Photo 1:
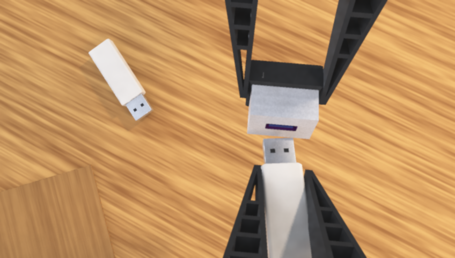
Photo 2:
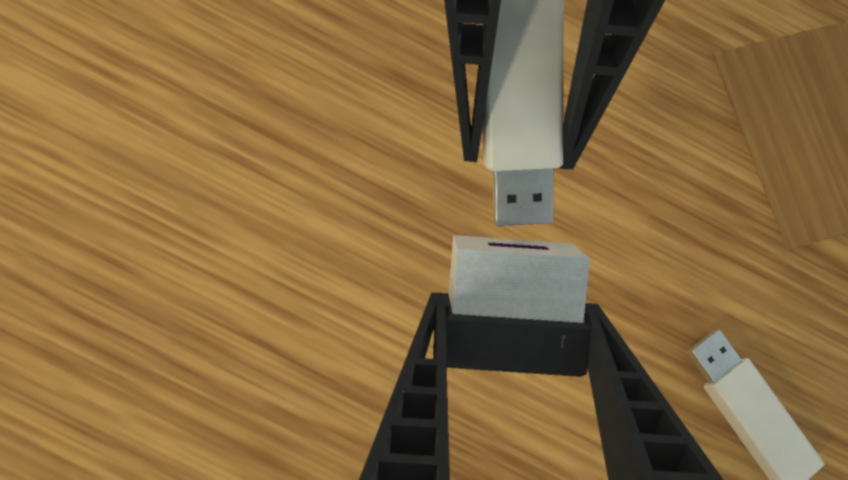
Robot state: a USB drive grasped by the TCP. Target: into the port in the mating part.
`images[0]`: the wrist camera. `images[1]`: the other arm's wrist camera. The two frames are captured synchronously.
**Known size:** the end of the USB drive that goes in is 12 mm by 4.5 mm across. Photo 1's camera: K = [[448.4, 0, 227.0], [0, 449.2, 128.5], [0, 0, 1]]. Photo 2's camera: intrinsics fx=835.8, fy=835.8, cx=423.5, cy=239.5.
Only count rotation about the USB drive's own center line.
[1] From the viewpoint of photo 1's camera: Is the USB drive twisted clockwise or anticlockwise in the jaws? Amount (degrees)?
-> Anticlockwise, 3 degrees
